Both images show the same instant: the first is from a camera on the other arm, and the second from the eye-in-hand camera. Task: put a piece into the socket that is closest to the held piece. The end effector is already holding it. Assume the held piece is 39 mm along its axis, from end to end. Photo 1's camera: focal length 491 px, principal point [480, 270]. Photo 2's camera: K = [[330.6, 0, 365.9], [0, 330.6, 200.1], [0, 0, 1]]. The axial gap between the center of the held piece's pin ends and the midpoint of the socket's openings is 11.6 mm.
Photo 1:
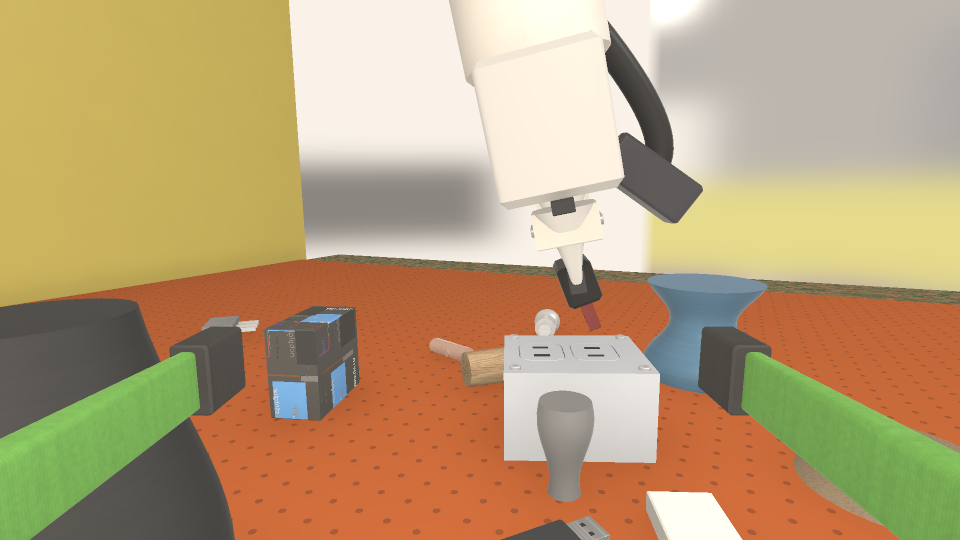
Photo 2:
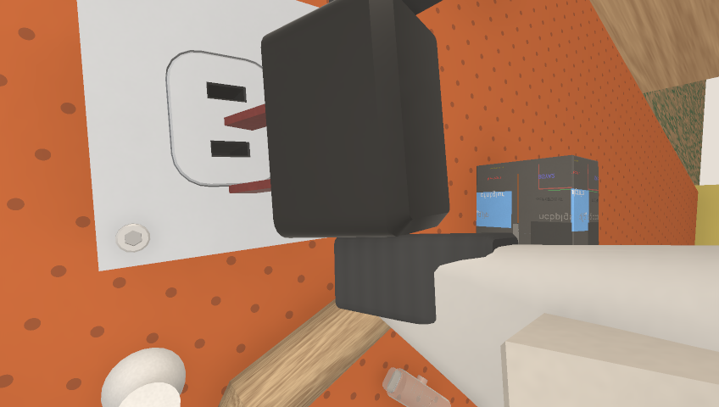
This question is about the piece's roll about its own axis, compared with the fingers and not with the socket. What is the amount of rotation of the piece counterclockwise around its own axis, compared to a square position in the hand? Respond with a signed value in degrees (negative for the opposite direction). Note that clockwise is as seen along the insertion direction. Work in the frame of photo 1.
5

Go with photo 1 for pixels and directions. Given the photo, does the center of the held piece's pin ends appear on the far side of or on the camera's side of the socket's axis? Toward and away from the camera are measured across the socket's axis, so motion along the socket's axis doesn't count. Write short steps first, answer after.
Photo 1: leading end at [593, 325], socket at [593, 351]
Photo 2: leading end at [239, 157], socket at [229, 120]
Let g be the gap along the axis, d the offset away from photo 1's camera, and s the offset to the right in photo 1
s ≈ -0.3 mm
In photo 1 it looks 14.1 mm out along the axis: 0.95 g + 0.31 d = 14.1
In photo 2 it looks -3.3 mm out along the axis: 0.32 g - 0.74 d - 0.59 s = -3.3
Solving: g = 11.7 mm, d = 9.7 mm
Final answer: far side

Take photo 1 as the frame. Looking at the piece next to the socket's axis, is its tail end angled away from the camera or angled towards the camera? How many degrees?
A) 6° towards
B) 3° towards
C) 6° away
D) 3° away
A

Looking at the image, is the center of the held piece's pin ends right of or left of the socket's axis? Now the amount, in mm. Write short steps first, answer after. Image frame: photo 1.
Leading end at [593, 325], socket at [593, 351]
Gap along the axis ≈ 11.6 mm
Pushed straight in, it lands at [593, 346]
Its miss has a component of 0.5 px left
Scale that way ≈ 1.91 px/mm
Offset = 0.5 / 1.91 = 0.3 mm
Final answer: 0.3 mm left

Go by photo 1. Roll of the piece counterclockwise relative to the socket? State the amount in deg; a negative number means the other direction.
-1

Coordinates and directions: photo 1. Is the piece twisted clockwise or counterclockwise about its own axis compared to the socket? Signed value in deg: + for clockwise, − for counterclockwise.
1

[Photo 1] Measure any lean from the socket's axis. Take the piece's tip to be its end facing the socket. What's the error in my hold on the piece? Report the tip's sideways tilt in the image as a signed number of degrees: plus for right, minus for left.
21°

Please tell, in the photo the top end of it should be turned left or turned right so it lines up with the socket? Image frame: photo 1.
right

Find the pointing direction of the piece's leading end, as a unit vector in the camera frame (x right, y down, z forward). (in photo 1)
[0.38, 0.91, 0.16]

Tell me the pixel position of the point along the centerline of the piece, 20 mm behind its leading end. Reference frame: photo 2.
[317, 139]

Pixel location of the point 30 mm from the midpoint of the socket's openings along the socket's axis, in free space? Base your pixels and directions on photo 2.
[279, 79]

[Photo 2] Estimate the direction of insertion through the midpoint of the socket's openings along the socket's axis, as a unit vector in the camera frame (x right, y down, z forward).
[-0.59, 0.01, 0.81]

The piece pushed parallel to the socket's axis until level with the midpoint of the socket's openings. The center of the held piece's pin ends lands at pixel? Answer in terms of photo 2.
[225, 163]

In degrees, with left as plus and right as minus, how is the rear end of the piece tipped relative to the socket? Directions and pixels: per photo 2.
-21°

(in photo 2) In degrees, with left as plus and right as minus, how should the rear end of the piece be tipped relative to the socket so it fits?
+21°
